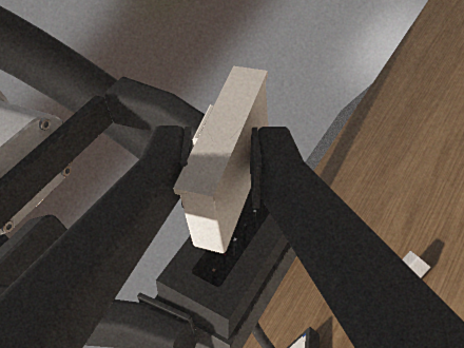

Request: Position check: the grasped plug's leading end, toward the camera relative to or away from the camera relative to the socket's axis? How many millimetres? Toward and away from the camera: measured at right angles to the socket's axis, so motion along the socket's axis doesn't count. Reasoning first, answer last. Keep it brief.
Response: Leading end at [233, 188], socket at [240, 228]
Gap along the axis ≈ 18.9 mm
Pushed straight in, it lands at [232, 231]
Its miss has a component of 2.9 px toward the camera
Scale that way ≈ 2.81 px/mm
Offset = 2.9 / 2.81 = 1.0 mm
Answer: 1.0 mm toward
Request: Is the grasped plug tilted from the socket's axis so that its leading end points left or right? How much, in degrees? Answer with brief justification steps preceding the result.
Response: Leading end at [233, 188]
20 mm back along its center line: [226, 137]
If it were straight, that would be at [235, 133]
The difference has a component of 9.5 px left
At about 4.21 px/mm, that's 9.5 / 4.21 = 2.3 mm
Its tail end leans asin(2.3 / 20) = 7° that way, so its leading end points right
Answer: 7 deg right
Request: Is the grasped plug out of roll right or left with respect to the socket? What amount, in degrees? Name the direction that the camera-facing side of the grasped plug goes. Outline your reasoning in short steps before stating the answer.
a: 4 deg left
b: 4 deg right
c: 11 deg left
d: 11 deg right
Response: Across its leading end, its midline runs from [218, 185] to [249, 191]
Matched to the socket, that would run from [220, 183] to [248, 194]
So it's rolled about 11° right
Answer: d
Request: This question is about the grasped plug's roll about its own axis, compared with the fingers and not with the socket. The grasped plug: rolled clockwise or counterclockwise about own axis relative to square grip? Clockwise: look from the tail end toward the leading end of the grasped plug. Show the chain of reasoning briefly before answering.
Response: Across its leading end, its midline runs from [218, 185] to [249, 191]
Square in the fingers, that would run from [217, 189] to [250, 187]
So it's rolled about 19° clockwise
Answer: Clockwise
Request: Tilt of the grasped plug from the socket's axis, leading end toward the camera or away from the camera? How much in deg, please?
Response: 3 deg away
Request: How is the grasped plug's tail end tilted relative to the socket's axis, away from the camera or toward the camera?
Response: Toward
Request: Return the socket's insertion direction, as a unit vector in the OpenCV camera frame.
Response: [0.02, 0.70, 0.72]
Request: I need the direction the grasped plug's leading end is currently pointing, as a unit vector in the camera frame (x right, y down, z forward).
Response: [0.13, 0.65, 0.75]
